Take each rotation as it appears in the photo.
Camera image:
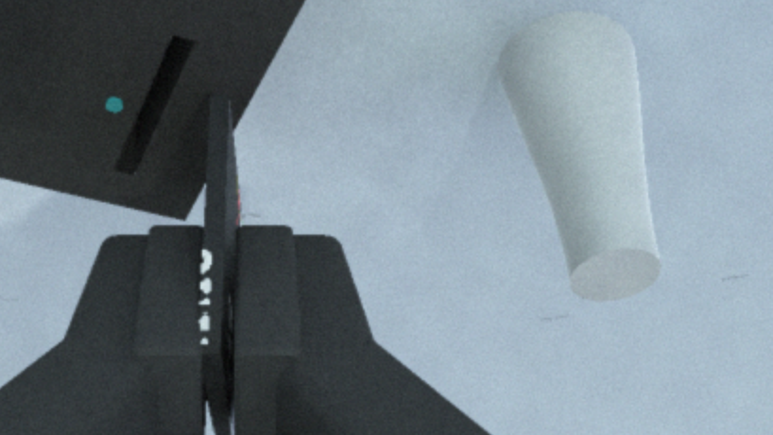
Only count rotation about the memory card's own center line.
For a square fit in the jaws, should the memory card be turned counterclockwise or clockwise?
clockwise
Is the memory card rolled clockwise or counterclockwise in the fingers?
counterclockwise
